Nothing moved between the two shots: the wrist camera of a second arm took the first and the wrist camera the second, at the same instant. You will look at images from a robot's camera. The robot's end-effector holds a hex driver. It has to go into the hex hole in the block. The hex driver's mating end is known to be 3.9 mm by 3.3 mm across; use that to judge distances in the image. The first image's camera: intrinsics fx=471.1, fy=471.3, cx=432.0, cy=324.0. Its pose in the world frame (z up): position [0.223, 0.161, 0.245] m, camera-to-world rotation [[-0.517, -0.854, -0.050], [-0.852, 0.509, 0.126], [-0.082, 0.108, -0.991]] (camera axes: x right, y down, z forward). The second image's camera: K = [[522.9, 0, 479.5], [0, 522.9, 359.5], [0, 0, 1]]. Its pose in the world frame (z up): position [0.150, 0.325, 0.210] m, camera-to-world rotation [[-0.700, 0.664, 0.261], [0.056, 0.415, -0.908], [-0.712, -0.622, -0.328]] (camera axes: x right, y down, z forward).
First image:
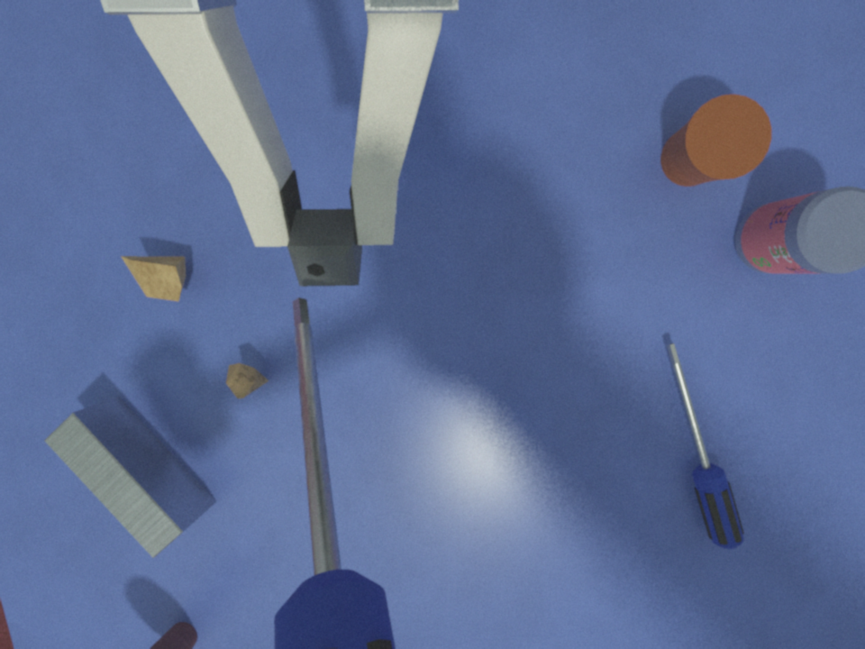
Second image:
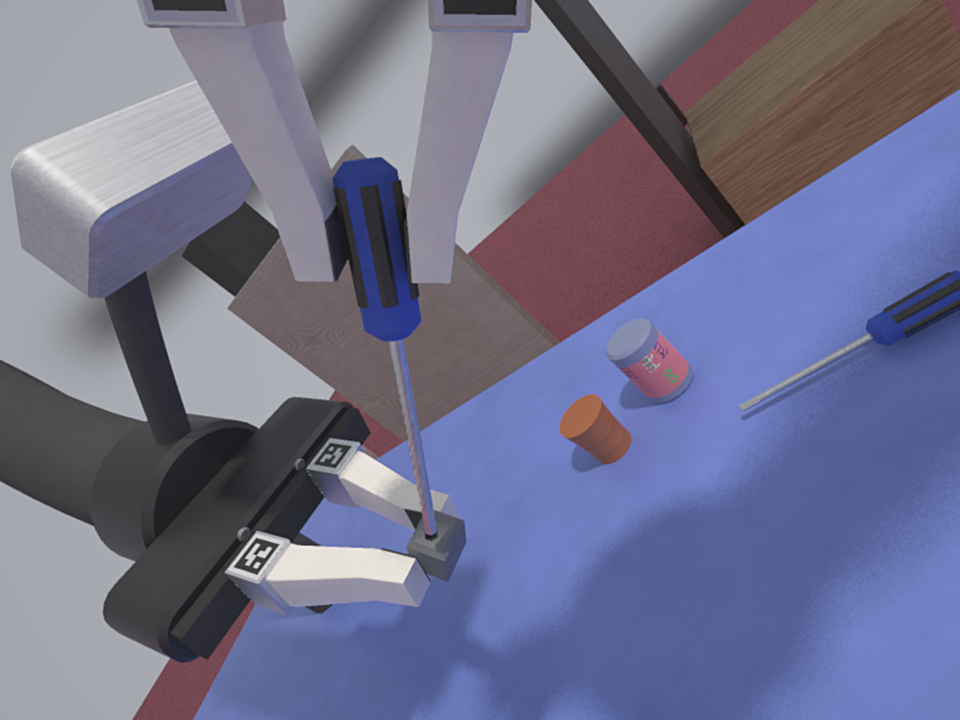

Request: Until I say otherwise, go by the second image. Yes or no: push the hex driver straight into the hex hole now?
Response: No. Tilt the hex driver's tail end 17 degrees to the near side, pivoting on its tip. Shift the hex driver 4 mm to the far side. Then guide it straight in.
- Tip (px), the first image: (300, 303)
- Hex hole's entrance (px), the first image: (315, 270)
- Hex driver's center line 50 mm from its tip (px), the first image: (319, 485)
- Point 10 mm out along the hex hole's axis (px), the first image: (310, 300)
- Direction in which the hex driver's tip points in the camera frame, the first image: [-0.27, -0.63, 0.73]
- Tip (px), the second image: (431, 531)
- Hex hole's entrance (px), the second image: (431, 534)
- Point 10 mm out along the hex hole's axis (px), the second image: (428, 517)
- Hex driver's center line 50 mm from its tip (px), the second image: (404, 388)
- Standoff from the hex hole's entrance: 9 mm
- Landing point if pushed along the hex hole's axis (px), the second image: (433, 545)
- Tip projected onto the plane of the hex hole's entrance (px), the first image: (305, 277)
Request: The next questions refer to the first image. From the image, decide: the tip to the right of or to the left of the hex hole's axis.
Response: Left
